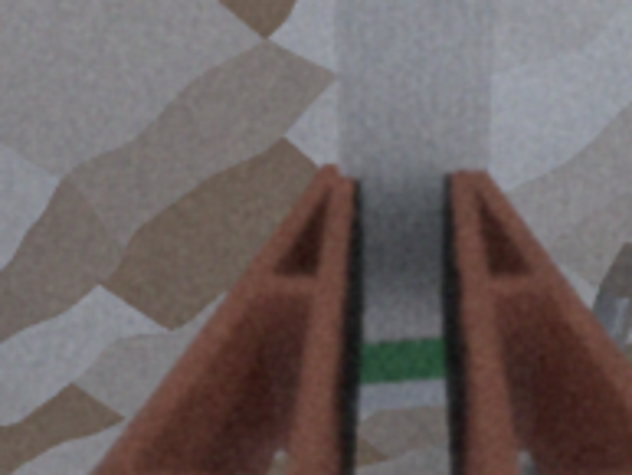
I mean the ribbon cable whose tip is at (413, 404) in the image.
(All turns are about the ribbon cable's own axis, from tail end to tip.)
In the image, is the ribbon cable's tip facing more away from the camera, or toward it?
Away
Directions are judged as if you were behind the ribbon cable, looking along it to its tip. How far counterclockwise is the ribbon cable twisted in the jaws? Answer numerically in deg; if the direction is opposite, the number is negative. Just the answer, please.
+7
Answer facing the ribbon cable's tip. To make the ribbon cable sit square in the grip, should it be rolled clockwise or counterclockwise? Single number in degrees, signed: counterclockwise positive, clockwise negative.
+7
